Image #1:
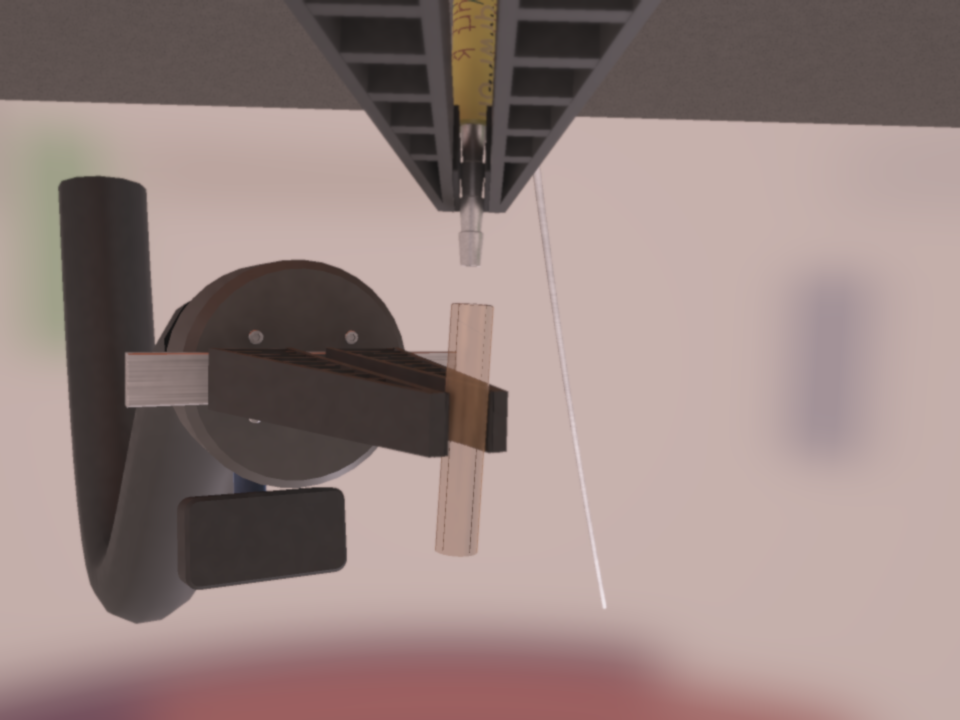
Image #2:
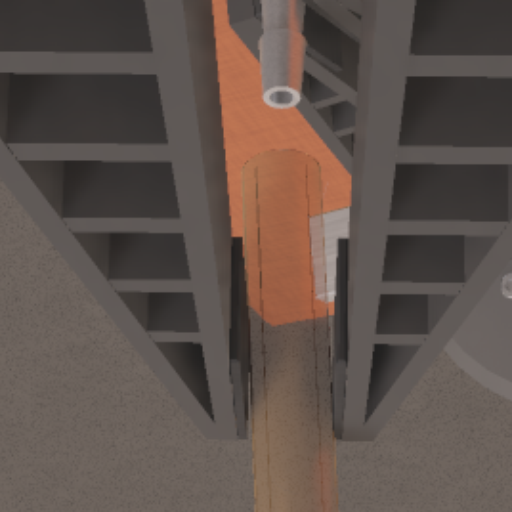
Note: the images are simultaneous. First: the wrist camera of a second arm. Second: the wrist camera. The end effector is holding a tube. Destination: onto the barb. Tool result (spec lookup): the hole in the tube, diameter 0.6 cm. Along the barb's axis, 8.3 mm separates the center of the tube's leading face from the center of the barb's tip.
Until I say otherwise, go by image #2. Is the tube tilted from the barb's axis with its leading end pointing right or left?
left
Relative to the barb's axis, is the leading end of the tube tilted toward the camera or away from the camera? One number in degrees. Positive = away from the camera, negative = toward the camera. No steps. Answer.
-1
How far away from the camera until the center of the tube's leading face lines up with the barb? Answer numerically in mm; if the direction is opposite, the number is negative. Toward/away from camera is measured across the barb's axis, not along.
-1.4
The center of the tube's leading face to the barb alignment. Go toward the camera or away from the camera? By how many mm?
1.4 mm toward
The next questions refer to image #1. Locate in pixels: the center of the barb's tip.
(470, 266)
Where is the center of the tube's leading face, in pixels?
(472, 304)
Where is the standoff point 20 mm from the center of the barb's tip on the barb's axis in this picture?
(468, 358)
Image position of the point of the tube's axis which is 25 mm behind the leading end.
(464, 420)
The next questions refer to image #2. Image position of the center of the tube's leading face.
(280, 169)
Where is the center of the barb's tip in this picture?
(281, 97)
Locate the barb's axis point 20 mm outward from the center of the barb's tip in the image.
(279, 257)
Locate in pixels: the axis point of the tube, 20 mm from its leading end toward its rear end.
(288, 331)
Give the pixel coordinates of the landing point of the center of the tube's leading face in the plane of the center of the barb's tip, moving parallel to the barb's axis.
(282, 104)
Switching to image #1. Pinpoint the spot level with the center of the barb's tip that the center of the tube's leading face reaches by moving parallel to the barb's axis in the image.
(473, 265)
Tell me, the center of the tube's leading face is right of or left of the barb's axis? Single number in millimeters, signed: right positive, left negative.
0.7
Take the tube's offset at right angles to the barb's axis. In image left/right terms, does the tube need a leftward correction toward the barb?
Yes
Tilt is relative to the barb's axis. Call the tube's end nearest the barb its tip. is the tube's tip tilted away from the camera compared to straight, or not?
yes
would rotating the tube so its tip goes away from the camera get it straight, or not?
no
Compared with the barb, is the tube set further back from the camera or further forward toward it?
Further forward
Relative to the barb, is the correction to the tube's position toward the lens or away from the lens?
Away from the lens
